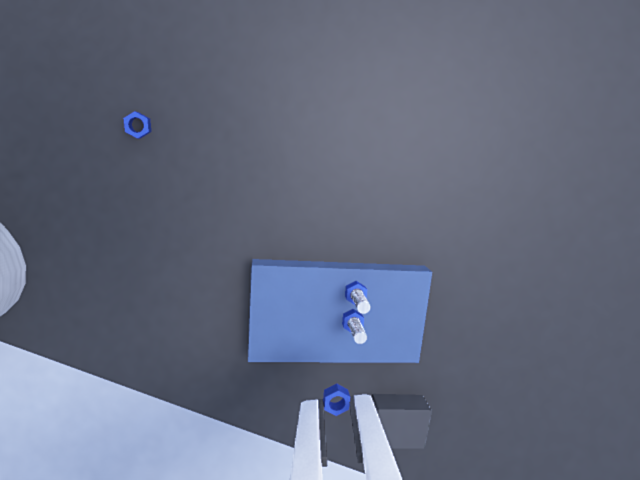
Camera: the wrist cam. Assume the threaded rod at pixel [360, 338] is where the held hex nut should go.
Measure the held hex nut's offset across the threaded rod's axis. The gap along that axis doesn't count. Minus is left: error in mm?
-18 mm

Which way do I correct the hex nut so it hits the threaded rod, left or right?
right

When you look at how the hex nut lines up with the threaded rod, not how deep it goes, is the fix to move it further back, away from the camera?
No

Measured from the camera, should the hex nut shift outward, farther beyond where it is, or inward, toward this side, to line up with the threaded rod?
Inward
